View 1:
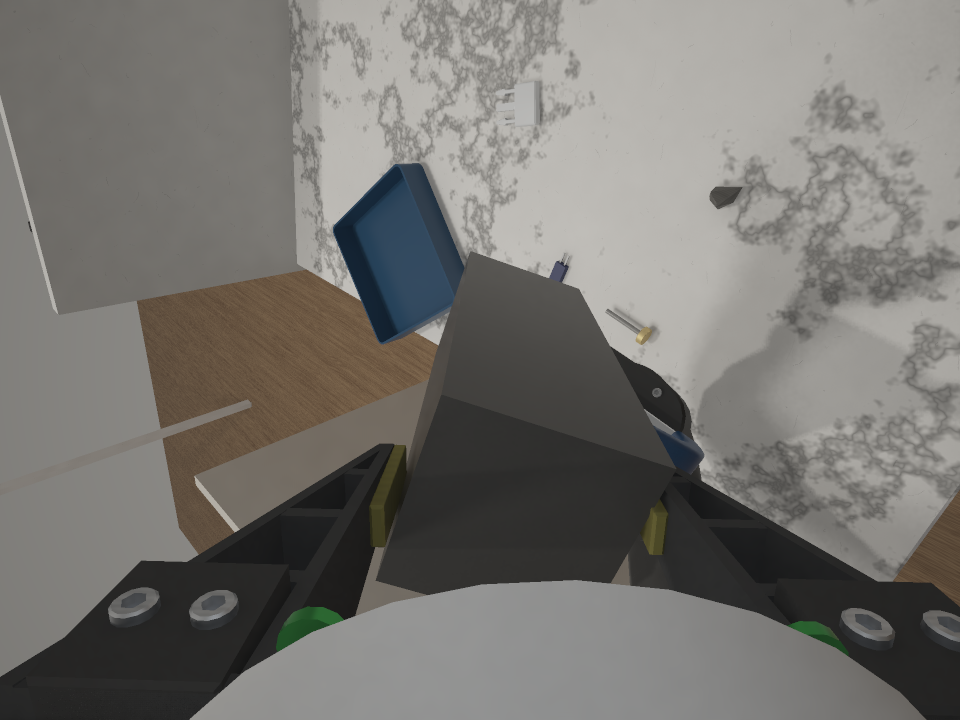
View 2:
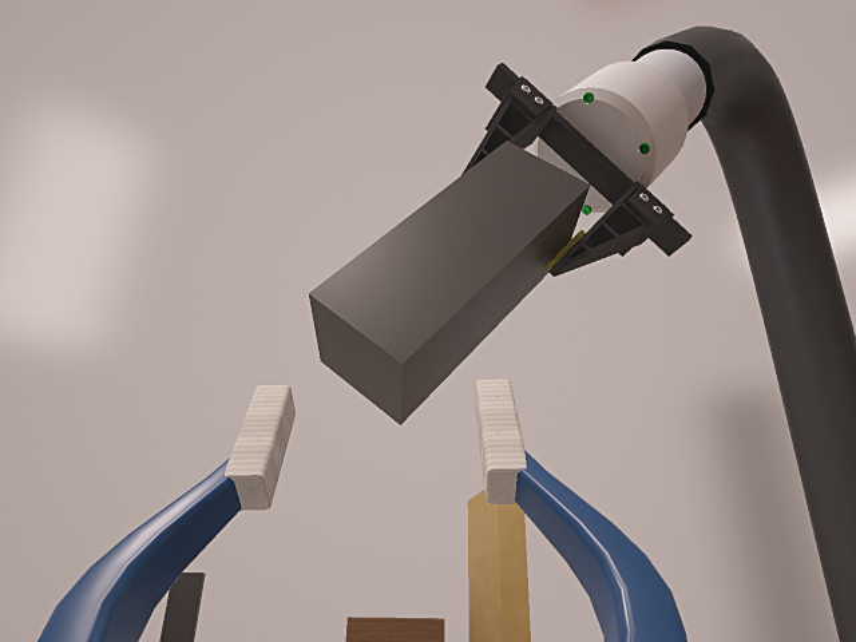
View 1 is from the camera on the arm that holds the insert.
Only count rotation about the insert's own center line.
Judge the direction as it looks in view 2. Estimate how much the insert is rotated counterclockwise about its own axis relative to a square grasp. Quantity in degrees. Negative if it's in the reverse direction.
18

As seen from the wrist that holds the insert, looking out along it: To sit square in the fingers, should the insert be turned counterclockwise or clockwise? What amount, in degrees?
counterclockwise, 18°

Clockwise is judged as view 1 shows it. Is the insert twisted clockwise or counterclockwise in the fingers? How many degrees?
clockwise, 18°

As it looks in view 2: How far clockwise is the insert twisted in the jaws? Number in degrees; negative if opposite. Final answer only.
-18
